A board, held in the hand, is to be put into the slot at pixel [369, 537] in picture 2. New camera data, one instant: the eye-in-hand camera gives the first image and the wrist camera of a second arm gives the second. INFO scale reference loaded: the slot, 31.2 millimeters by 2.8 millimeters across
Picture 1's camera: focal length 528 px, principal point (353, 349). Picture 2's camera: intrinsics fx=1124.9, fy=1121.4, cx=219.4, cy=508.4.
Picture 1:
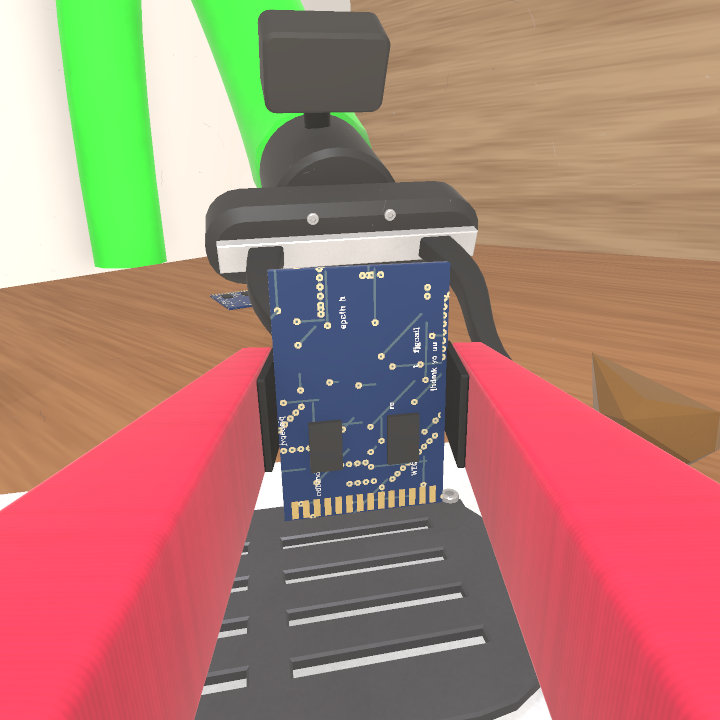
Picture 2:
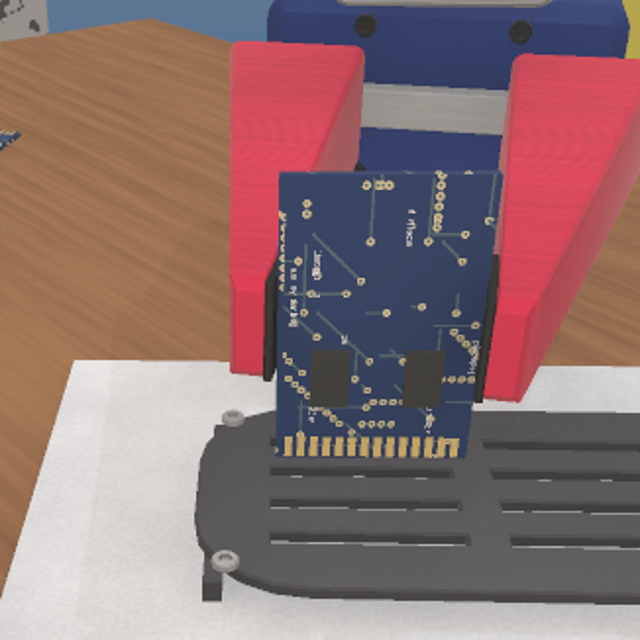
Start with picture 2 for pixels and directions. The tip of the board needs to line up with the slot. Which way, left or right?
Right

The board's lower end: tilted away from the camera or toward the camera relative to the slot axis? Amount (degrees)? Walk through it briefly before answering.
Lower end at (369, 455)
30 mm back along its center line: (382, 281)
If it were straight, that would be at (384, 279)
The difference has a component of 1.9 px toward the camera
At about 2.81 px/mm, that's 1.9 / 2.81 = 0.7 mm
Its top leans asin(0.7 / 30) = 1° that way, so its lower end points away from the camera
=> Away, 1°

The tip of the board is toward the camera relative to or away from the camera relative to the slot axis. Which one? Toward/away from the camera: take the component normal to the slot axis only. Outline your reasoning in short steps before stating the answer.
Picture 2: lower end at (369, 455), slot at (369, 537)
Picture 1: lower end at (364, 509), slot at (357, 532)
Let g be the gap along the axis, d the offset away from picture 2's camera, and s the offset to the right in picture 2
s ≈ -1.1 mm
In picture 2 it looks 13.1 mm out along the axis: 0.81 g + 0.59 d = 13.1
In picture 1 it looks 4.0 mm out along the axis: 0.79 g - 0.61 d - 0.03 s = 4.0
Solving: g = 10.8 mm, d = 7.4 mm
=> Away

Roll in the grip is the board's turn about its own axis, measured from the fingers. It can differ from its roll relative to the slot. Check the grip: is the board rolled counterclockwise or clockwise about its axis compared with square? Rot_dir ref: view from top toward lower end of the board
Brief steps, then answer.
Across its lower end, its midline runs from (275, 454) to (464, 456)
Square in the fingers, that would run from (276, 445) to (465, 466)
So it's rolled about 10° counterclockwise
=> Counterclockwise
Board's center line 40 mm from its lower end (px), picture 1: (361, 301)
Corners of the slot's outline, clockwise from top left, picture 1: (282, 538), (427, 518), (431, 526), (282, 547)
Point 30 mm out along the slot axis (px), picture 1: (353, 400)
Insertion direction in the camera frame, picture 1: [0.03, 0.95, 0.32]
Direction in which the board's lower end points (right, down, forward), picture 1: [0.02, 0.96, 0.30]
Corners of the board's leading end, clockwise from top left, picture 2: (275, 452), (464, 453), (465, 459), (275, 457)
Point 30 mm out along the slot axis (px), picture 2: (384, 370)
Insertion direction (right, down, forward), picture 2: [0.01, 0.82, 0.57]
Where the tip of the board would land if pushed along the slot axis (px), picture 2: (365, 510)
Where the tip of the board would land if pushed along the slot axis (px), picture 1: (365, 556)
